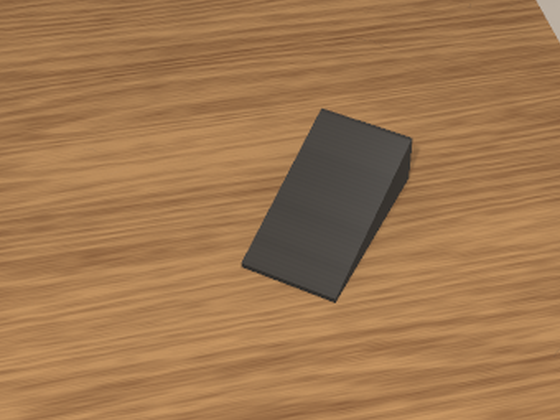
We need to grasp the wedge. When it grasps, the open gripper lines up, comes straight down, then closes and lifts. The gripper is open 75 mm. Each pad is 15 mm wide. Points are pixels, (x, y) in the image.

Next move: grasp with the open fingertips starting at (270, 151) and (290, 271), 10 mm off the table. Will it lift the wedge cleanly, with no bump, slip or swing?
No.
